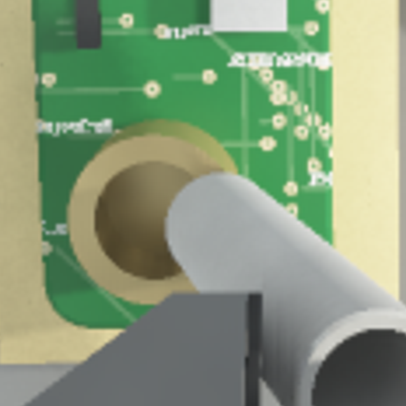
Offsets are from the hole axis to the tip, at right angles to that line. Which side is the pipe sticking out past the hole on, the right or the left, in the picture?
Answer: right
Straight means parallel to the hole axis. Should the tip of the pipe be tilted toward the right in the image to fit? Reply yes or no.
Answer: yes
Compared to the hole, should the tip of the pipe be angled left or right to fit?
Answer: Right.
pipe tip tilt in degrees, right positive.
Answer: -11
